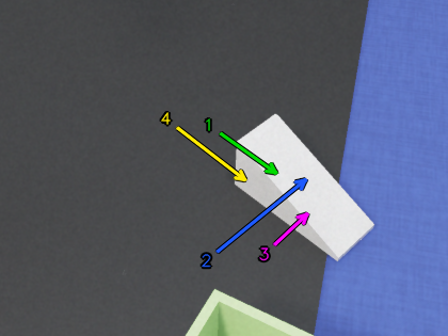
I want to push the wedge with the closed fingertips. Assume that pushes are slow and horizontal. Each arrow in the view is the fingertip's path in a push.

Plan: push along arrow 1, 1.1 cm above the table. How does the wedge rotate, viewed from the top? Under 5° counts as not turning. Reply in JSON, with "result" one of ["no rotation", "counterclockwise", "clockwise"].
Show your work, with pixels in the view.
The push goes from (221, 133) to (275, 172).
In the view, it goes mostly right.
The center of mass is at (289, 181).
The push's line passes through the center of mass.
Pushing right, through the center of mass, slides it with almost no turn.
Answer: {"result": "no rotation"}
